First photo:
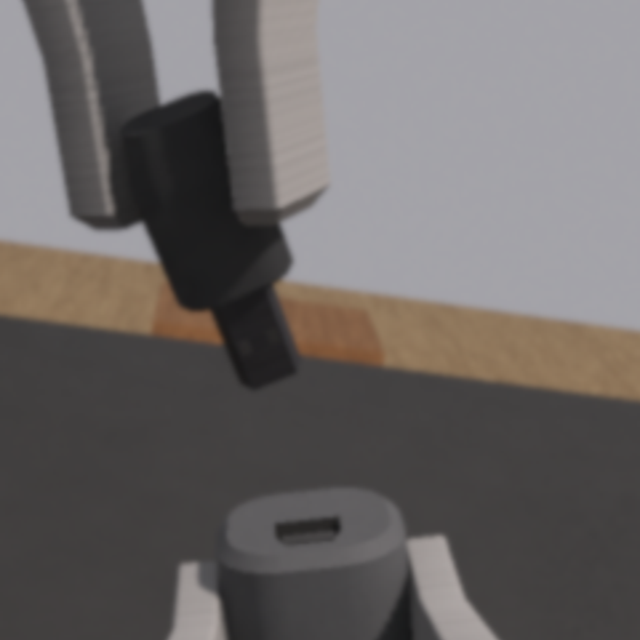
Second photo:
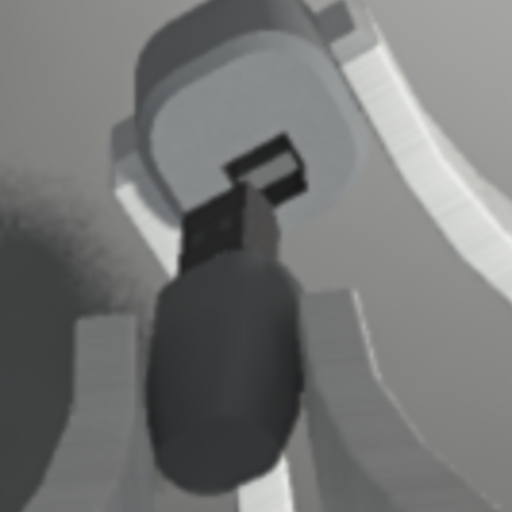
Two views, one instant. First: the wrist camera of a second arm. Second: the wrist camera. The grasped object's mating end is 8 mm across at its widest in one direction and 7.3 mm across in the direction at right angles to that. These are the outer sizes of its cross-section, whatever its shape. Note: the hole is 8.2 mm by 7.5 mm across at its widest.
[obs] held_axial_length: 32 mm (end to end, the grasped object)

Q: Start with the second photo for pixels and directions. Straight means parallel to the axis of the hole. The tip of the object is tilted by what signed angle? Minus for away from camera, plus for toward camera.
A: +15°
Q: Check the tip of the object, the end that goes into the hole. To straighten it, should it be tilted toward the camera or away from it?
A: Away from it
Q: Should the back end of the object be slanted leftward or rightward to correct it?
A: It should be slanted rightward.
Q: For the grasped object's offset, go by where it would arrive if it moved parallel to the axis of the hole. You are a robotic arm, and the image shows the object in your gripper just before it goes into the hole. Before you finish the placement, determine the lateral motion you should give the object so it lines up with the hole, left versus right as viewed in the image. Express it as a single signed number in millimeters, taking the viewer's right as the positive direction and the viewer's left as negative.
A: +4 mm
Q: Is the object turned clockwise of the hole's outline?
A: No.
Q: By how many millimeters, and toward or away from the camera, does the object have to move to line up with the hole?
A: 4 mm away from the camera.
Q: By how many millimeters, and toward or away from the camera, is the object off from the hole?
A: 4 mm toward the camera.
